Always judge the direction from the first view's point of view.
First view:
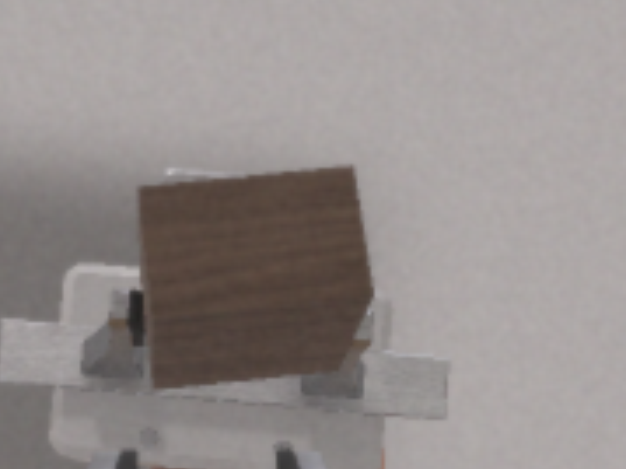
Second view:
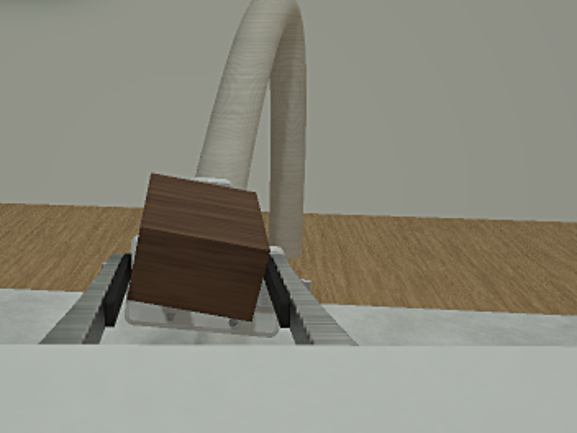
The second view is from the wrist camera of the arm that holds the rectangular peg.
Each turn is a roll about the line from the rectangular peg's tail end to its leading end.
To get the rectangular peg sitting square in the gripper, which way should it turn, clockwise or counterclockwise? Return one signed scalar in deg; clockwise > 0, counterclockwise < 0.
11
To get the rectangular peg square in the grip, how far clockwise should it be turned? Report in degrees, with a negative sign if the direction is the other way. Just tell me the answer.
11
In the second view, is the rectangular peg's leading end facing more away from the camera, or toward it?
away
